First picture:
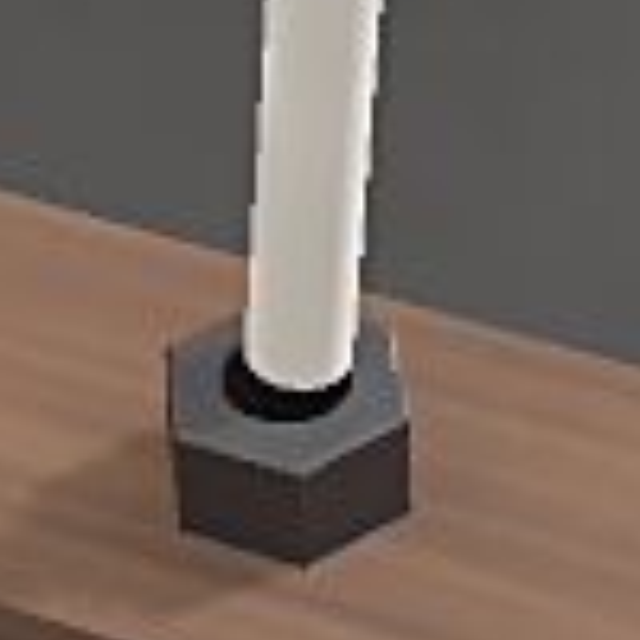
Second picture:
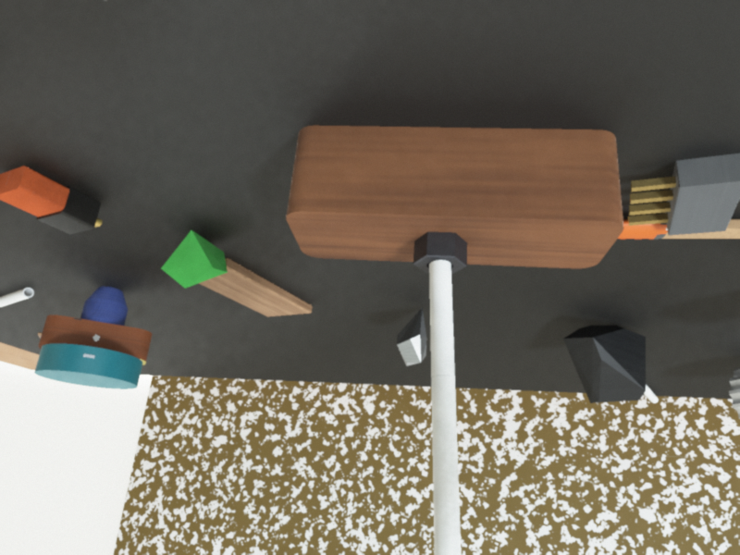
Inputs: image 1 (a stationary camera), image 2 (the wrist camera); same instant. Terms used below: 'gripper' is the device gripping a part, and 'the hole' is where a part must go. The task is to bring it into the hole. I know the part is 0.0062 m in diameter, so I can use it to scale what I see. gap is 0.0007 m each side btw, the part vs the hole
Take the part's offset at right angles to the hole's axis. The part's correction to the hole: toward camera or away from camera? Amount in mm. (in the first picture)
Toward camera, 2 mm.
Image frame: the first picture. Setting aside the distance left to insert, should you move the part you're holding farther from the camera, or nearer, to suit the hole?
Nearer
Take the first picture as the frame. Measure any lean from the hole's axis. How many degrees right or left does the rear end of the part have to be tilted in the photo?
4° left.
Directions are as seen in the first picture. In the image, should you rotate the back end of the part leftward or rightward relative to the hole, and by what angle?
Leftward, 4°
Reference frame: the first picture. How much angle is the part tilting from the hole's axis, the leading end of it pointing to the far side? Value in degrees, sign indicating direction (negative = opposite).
-1
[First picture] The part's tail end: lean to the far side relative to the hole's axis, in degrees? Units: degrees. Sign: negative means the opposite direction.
+1
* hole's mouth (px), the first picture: (285, 378)
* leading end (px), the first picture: (298, 354)
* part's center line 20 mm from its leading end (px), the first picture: (317, 79)
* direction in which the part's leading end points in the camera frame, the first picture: [-0.01, 0.82, 0.57]
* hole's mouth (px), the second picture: (439, 266)
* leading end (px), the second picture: (440, 264)
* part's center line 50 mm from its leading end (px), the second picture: (444, 445)
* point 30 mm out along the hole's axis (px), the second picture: (435, 368)
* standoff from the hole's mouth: 0 mm
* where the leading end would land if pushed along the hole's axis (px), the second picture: (440, 263)
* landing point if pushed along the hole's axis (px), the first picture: (298, 358)
